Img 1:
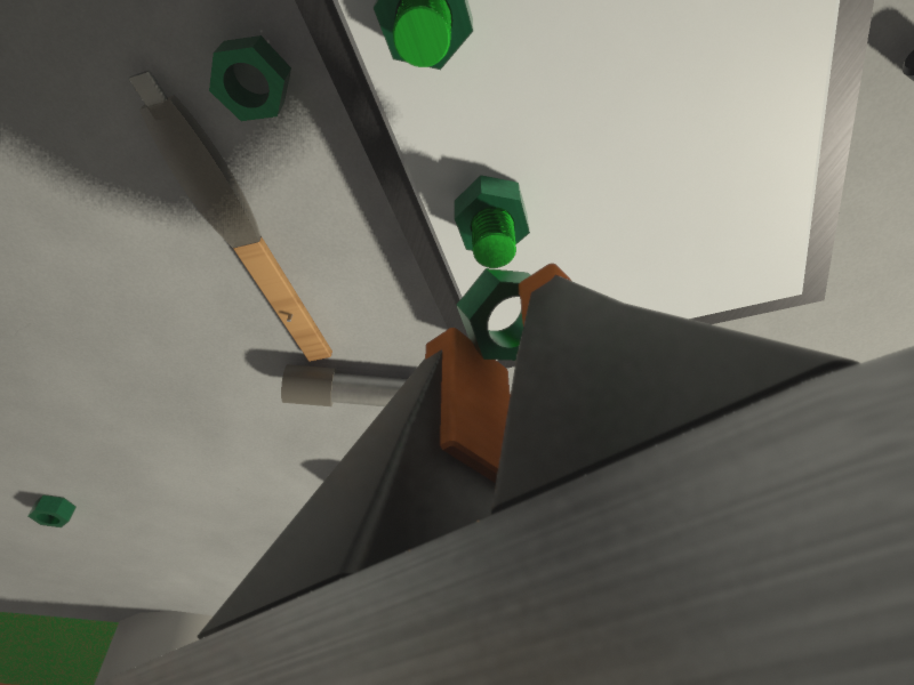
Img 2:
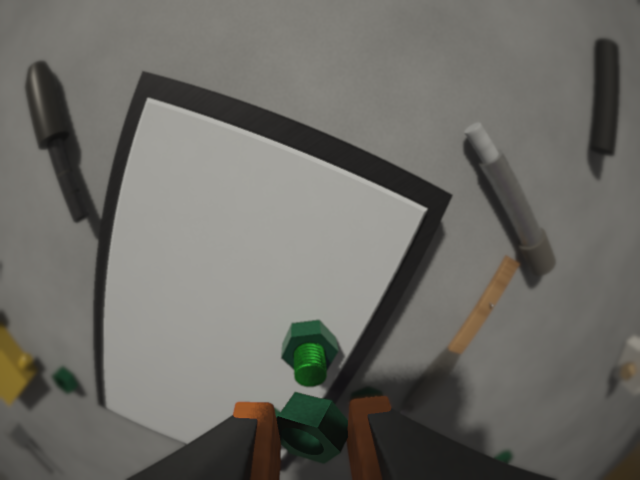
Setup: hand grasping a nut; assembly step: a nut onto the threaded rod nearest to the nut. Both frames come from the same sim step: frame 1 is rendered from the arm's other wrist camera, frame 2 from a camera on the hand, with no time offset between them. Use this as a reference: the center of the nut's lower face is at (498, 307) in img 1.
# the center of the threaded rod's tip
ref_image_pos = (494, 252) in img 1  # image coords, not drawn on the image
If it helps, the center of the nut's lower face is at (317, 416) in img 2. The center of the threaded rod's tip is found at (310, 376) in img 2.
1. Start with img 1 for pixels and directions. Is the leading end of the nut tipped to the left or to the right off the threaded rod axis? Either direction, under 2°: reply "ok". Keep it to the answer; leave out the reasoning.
Left
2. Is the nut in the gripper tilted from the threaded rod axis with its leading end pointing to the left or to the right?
Left
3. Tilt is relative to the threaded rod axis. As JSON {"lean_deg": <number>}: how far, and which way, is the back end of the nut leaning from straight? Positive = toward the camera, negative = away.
{"lean_deg": 18.1}
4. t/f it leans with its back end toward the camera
true
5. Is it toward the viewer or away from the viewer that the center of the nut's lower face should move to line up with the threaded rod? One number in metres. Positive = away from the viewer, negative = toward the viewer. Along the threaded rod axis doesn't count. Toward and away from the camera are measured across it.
-0.0015
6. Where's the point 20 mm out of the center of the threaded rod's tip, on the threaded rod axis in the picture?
(500, 329)
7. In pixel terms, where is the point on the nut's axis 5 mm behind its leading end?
(509, 318)
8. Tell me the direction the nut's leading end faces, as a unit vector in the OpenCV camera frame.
[-0.30, -0.40, 0.87]
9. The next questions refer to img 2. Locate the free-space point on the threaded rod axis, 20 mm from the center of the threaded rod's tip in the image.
(313, 447)
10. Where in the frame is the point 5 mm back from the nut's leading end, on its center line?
(306, 435)
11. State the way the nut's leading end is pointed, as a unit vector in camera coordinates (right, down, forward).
[0.39, -0.31, 0.87]
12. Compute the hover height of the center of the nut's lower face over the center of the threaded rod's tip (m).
0.0131 m
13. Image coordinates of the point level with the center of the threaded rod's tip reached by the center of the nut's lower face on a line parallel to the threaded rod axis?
(314, 373)
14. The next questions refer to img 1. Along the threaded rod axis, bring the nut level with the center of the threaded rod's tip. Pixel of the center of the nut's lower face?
(494, 258)
